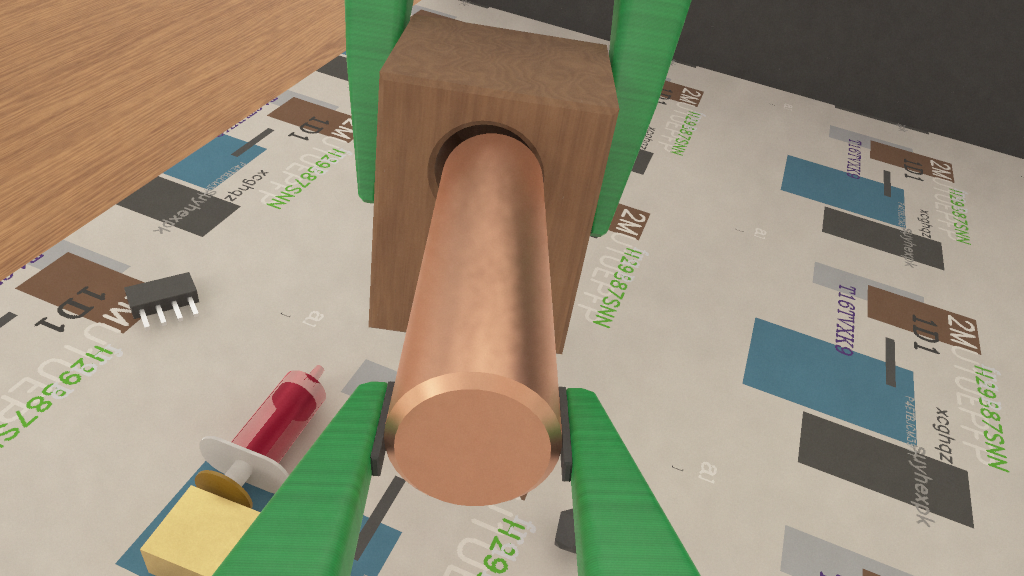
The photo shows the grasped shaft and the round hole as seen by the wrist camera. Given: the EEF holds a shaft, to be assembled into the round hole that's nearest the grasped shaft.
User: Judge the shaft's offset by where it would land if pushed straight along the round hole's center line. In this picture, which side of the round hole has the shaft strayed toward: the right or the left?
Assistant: It has strayed toward the right.
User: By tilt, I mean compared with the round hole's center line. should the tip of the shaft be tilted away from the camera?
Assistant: no
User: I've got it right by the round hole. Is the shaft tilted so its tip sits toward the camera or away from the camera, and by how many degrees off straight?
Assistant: Tip away from the camera, 4°
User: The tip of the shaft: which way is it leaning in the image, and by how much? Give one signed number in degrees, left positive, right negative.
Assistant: 2°
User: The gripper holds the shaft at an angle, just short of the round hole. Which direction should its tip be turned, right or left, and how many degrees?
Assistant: Right, 2 degrees
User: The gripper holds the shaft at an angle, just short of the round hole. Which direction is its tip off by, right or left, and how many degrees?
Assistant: Left, 2 degrees
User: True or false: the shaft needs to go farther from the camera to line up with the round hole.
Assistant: True
